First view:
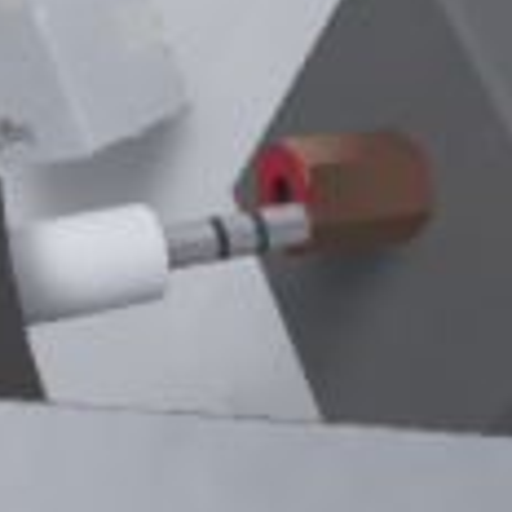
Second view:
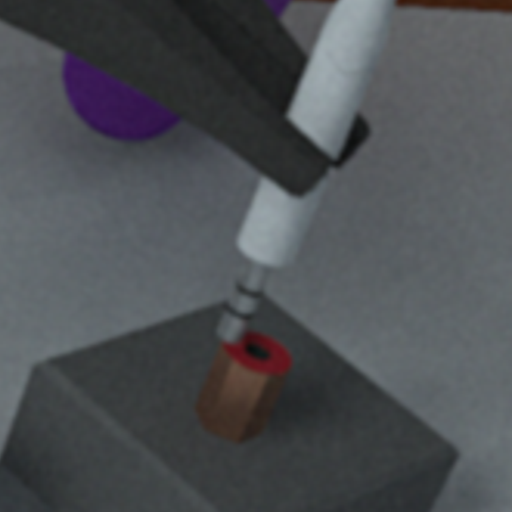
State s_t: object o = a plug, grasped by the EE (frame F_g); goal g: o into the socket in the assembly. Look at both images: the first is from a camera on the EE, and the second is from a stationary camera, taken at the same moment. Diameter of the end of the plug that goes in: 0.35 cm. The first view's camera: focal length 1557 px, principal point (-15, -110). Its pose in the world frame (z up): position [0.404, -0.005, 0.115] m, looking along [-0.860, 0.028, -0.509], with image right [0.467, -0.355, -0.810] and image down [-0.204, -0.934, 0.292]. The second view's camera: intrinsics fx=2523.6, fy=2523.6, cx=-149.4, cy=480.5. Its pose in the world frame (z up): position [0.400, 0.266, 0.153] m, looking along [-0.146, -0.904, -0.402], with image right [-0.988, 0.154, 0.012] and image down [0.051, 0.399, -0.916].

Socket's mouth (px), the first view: (282, 198)
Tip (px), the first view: (304, 222)
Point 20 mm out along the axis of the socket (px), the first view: (62, 224)
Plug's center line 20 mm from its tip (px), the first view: (78, 265)
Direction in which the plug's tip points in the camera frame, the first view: [0.95, -0.11, 0.29]
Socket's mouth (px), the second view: (257, 352)
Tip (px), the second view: (228, 338)
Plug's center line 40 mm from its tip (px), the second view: (338, 73)
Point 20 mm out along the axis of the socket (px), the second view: (310, 228)
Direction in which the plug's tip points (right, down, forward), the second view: [-0.26, 0.79, 0.56]
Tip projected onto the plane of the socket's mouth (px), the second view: (227, 339)
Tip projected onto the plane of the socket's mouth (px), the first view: (306, 222)
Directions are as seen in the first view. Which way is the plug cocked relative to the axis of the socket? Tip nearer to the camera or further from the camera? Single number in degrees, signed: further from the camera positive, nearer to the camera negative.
-2
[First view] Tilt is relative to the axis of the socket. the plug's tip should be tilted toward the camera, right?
no
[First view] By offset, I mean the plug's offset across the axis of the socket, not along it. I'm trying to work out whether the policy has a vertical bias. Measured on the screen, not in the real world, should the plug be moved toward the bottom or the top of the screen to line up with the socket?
Top
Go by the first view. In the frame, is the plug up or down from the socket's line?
It's down from the line in the frame.
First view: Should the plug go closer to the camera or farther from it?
Farther
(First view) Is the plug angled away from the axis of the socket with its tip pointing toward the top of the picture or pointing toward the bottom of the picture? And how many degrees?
Up, 3°
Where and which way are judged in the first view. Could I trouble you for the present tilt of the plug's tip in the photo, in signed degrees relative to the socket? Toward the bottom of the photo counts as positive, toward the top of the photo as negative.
-3°
